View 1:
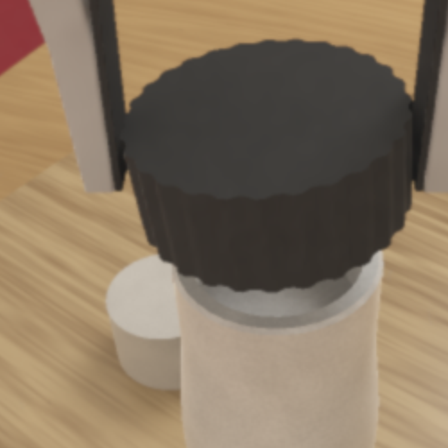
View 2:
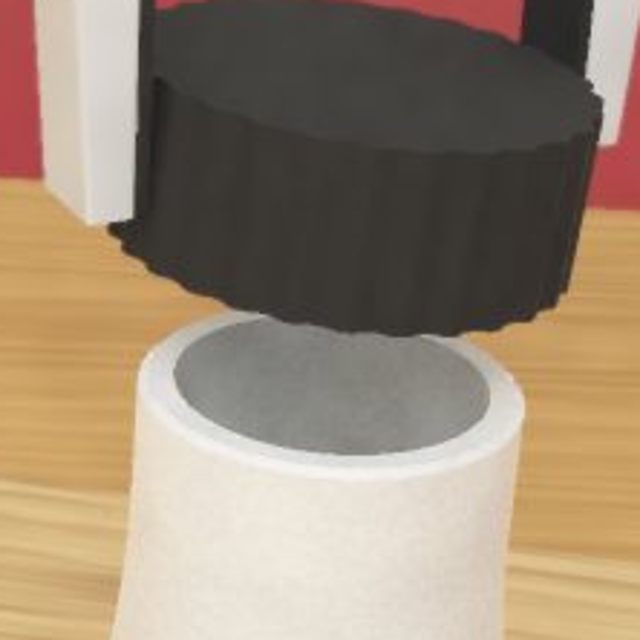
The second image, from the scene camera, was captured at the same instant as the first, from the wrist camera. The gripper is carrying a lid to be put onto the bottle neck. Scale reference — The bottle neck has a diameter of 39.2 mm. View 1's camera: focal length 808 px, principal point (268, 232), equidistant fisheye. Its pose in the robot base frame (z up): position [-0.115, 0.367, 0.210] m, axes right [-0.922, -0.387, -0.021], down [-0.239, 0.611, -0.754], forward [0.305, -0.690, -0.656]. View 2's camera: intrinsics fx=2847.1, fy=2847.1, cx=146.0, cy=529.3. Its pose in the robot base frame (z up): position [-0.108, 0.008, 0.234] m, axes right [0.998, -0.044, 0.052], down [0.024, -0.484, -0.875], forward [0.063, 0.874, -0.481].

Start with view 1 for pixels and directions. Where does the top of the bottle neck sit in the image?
(277, 253)
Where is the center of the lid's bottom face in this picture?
(275, 196)
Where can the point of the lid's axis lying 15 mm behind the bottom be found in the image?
(266, 122)
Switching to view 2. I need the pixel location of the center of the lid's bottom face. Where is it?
(336, 242)
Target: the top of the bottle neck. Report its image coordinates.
(331, 382)
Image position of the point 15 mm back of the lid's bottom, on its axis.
(360, 98)
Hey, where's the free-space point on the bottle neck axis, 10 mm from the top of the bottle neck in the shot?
(340, 291)
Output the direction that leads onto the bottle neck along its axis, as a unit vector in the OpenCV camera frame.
[-0.05, 0.87, 0.48]
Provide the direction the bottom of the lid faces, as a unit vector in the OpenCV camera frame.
[-0.12, 0.89, 0.45]
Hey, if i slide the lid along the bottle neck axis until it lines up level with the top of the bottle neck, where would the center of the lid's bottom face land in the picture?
(324, 375)
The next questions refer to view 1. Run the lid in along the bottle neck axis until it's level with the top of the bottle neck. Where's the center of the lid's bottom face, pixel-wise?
(276, 258)
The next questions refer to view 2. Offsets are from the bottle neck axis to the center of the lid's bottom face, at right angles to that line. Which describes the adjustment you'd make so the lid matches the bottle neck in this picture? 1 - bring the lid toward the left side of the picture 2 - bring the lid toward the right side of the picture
2
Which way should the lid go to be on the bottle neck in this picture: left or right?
right
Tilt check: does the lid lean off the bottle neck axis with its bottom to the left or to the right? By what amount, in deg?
left, 4°
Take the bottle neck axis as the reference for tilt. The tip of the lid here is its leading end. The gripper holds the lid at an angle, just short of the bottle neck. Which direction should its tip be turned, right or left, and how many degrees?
Right, 4 degrees
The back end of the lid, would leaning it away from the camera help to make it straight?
No
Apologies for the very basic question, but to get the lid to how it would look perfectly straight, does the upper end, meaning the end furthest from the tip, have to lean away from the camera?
No
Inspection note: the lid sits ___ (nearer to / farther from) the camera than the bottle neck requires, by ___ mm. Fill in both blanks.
Farther from, 1 mm
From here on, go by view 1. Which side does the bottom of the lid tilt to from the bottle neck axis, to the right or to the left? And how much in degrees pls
right, 5°
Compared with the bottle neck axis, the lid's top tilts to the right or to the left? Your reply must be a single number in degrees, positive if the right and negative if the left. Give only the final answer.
-5
